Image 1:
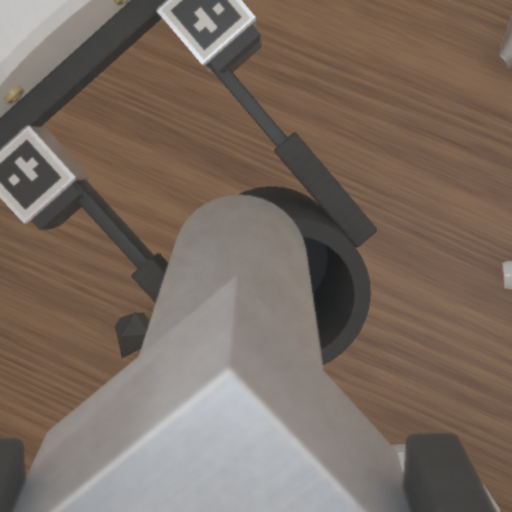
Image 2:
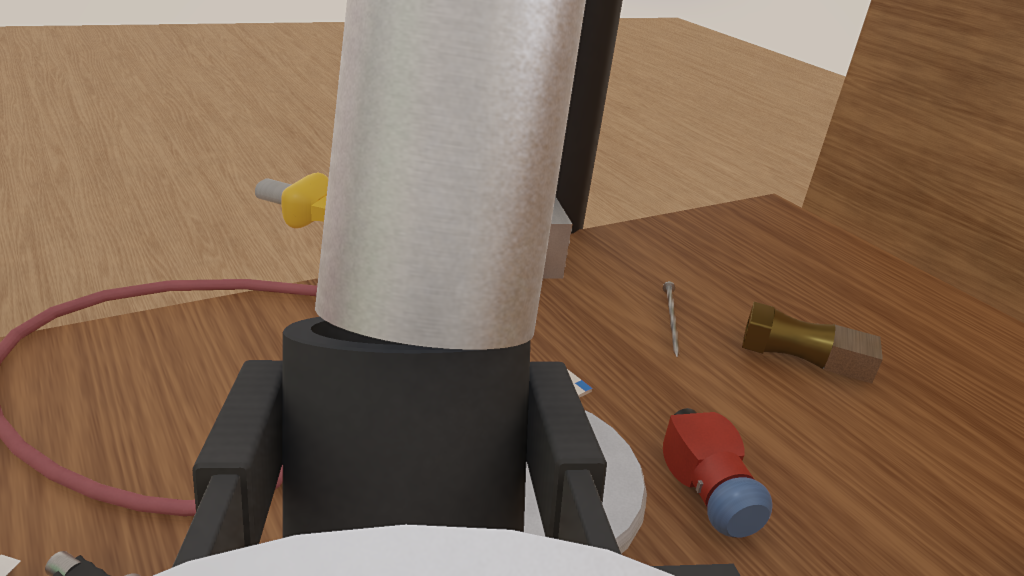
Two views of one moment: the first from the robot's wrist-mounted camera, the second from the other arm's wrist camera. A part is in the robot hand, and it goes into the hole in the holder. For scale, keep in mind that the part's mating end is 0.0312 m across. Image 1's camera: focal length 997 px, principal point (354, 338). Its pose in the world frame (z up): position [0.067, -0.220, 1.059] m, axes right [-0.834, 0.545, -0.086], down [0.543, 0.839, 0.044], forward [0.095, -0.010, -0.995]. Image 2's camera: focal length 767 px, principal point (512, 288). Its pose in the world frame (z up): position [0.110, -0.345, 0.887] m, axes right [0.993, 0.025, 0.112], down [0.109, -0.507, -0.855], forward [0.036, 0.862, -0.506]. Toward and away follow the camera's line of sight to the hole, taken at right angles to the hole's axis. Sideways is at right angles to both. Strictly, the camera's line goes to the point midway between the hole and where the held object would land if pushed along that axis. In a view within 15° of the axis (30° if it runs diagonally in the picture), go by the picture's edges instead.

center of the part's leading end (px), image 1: (240, 260)
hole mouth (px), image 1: (291, 298)
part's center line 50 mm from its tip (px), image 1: (234, 333)
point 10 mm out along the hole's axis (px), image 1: (298, 311)
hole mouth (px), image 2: (409, 327)
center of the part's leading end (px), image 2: (426, 318)
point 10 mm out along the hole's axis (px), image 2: (410, 267)
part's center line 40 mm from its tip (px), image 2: (463, 30)
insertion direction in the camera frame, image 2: [-0.03, 0.99, 0.10]
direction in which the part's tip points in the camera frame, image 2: [-0.14, 0.97, 0.17]
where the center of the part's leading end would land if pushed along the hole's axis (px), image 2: (425, 346)
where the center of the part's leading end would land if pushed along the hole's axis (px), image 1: (238, 255)
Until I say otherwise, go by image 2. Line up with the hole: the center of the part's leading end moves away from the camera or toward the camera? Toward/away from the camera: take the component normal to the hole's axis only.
away
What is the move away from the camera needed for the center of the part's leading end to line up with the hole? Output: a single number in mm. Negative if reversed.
17.1
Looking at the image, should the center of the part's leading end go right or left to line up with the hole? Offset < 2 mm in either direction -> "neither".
left
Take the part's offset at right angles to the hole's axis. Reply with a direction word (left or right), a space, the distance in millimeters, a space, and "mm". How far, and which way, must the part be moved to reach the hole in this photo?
left 2.6 mm
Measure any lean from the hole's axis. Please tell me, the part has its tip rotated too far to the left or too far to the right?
Too far to the left.
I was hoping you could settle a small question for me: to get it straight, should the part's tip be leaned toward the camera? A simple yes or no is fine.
Yes
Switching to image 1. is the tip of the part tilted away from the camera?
yes
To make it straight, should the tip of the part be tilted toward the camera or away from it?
The tip should be tilted 3° toward the camera.
